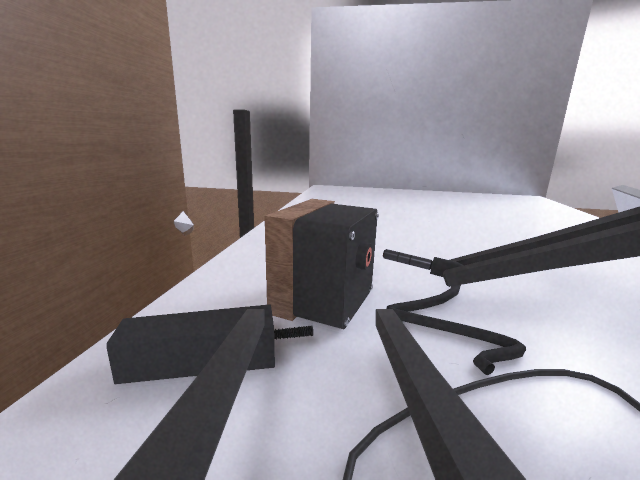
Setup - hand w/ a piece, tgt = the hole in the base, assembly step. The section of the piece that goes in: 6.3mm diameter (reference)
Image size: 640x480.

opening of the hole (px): (368, 256)
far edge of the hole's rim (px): (369, 257)
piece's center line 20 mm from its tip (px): (415, 261)
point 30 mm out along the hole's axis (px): (417, 265)
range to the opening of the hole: 20.9 cm
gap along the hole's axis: 8 mm
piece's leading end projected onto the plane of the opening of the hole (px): (370, 251)
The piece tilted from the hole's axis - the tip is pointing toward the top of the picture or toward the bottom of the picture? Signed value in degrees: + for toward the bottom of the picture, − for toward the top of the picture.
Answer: -4
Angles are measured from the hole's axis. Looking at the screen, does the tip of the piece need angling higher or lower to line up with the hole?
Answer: Lower
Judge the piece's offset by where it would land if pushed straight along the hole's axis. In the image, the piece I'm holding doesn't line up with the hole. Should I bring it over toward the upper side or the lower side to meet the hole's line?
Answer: lower
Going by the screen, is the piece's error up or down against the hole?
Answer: The error is up on the screen.
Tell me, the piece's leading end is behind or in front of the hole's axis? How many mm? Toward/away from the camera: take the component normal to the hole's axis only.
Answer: Can't tell exactly from this view: probably between 3 mm in front and 8 mm behind. A closer look or another angle would help.
